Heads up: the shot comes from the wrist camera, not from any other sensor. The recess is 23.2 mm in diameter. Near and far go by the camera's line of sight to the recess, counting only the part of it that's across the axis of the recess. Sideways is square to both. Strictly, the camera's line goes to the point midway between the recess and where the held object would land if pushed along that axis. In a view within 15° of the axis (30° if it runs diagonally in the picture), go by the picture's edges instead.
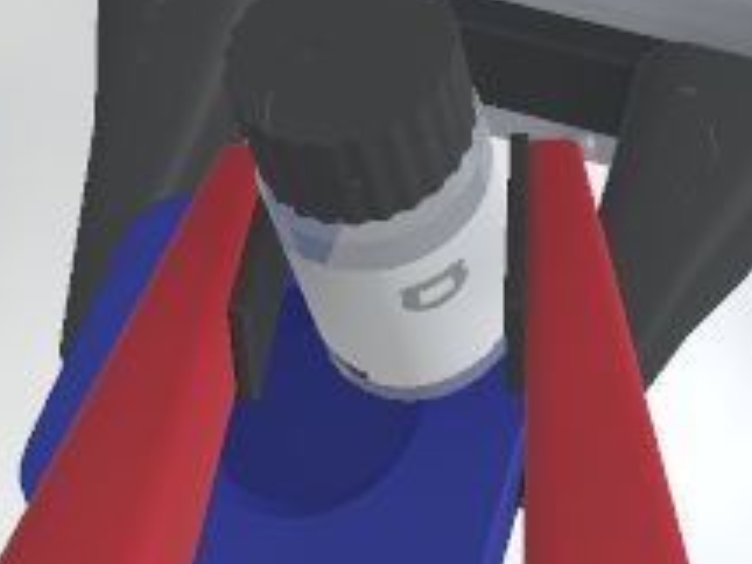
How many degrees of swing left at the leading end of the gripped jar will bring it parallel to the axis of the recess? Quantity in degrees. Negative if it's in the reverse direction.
2

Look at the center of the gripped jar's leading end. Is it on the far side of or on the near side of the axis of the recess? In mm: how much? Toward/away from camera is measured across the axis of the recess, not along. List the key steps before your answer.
Leading end at (425,311), recess at (303,384)
Gap along the axis ≈ 7.1 mm
Pushed straight in, it lands at (430,333)
Its miss has a component of 0.5 px to the far side
Scale that way ≈ 9.11 px/mm
Offset = 0.5 / 9.11 = 0.1 mm
Answer: far side, 0.1 mm

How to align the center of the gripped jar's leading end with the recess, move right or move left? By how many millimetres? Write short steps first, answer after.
Leading end at (425,311), recess at (303,384)
Gap along the axis ≈ 7.1 mm
Pushed straight in, it lands at (430,333)
Its miss has a component of 136.9 px right
Scale that way ≈ 9.53 px/mm
Offset = 136.9 / 9.53 = 14.4 mm
Answer: left, 14.4 mm

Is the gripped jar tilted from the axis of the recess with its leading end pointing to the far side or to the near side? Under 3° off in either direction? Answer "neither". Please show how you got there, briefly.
If it were straight, the gripped jar would be seen about 20° from end-on
It's seen about 31° from end-on
Its tail end leans 31 - 20 = 11° to the far side, so its leading end points to the near side
Answer: near side

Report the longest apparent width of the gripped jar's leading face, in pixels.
169 px

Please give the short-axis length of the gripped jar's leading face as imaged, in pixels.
146 px

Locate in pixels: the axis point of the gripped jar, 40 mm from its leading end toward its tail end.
(351,83)

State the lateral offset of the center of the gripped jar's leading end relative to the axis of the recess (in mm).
14.4 mm
